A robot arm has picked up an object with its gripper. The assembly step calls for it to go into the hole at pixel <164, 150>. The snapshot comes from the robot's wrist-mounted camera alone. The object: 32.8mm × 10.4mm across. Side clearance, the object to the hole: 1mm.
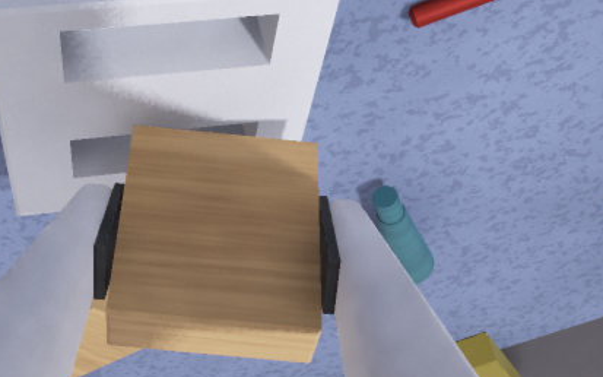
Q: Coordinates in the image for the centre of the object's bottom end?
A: (223, 150)

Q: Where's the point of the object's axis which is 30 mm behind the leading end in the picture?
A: (214, 290)

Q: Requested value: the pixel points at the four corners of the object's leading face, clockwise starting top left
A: (137, 125), (313, 142), (305, 174), (136, 158)

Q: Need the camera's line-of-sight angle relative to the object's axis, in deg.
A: 49°

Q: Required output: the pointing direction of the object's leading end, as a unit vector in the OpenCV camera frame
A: [0.06, -0.77, 0.64]

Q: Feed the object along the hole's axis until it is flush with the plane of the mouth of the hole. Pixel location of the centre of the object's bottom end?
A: (218, 127)

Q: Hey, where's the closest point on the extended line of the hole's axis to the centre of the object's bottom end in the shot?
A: (168, 173)

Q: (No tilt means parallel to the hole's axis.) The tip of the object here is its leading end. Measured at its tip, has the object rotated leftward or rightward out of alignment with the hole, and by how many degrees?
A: Rightward, 12°

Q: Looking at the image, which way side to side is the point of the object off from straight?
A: Right

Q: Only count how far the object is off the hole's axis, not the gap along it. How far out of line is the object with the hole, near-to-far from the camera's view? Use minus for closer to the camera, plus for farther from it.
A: -3.9 mm

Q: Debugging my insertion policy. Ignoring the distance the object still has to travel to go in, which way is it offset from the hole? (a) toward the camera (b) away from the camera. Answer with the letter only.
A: a

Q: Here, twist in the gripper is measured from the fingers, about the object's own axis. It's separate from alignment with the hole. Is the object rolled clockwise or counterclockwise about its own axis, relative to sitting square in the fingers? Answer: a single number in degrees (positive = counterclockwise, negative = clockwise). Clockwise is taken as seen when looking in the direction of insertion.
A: -3

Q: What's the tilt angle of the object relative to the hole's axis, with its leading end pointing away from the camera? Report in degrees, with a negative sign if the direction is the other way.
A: 9

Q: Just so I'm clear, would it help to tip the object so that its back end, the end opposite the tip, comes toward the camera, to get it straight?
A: No
